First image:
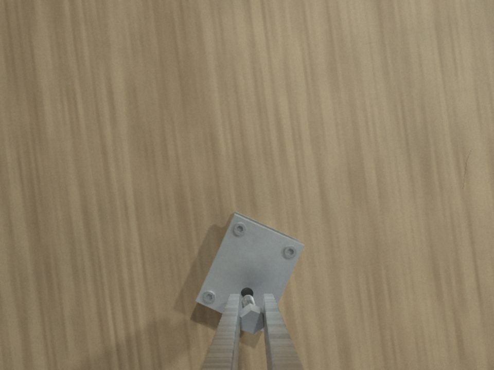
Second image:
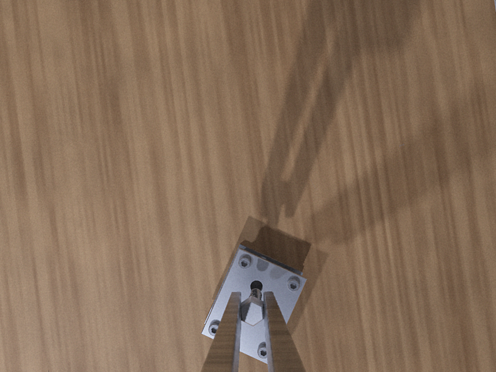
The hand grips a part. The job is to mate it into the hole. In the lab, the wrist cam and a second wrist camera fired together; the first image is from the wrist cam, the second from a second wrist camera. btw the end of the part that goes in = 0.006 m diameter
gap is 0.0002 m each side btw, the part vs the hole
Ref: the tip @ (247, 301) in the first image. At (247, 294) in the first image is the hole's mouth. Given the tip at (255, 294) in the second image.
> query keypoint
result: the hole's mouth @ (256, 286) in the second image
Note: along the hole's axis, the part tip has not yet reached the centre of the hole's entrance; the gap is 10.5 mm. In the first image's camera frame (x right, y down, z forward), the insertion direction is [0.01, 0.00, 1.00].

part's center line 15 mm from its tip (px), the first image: (250, 314)
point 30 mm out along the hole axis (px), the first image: (246, 319)
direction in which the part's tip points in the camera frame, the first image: [-0.08, 0.01, 1.00]
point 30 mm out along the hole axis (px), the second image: (257, 309)
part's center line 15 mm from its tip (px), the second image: (253, 306)
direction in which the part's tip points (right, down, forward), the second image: [0.10, 0.01, 1.00]
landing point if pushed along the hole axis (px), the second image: (255, 287)
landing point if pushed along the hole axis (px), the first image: (248, 293)

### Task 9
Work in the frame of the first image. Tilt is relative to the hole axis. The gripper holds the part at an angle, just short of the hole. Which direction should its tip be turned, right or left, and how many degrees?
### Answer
Right, 5 degrees

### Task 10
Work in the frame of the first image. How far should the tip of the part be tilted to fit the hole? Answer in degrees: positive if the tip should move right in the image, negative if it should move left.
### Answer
+5°

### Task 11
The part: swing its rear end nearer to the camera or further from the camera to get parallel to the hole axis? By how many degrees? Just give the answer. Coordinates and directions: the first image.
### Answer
0°

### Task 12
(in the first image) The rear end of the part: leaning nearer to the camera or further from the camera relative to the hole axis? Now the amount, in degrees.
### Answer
0°
